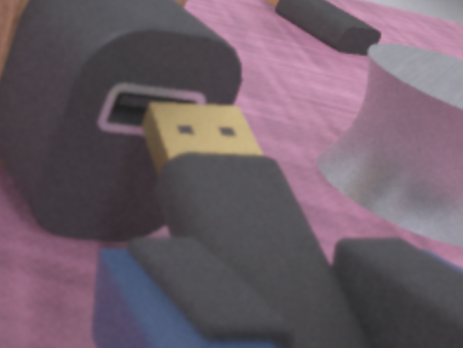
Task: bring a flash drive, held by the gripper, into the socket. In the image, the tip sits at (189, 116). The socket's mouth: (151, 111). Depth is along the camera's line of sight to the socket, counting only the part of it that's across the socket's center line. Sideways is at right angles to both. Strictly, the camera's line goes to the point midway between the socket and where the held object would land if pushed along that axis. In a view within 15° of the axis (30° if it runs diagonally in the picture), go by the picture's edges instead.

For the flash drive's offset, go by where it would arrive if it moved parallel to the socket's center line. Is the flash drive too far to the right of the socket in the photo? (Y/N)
Y
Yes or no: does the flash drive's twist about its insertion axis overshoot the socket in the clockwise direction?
No
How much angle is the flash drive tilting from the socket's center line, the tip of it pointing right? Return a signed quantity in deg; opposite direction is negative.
15
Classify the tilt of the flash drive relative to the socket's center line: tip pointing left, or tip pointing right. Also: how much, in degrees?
Right, 15 degrees
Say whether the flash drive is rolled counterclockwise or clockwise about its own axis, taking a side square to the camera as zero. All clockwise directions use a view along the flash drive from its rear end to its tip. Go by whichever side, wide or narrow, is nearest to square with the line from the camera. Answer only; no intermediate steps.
Clockwise
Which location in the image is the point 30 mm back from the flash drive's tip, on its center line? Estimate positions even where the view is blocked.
(262, 289)
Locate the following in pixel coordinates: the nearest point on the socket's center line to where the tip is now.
(168, 129)
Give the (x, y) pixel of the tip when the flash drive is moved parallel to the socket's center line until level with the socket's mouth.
(172, 99)
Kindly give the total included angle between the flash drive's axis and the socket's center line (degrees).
15 degrees
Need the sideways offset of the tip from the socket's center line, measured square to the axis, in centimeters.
0.3 cm
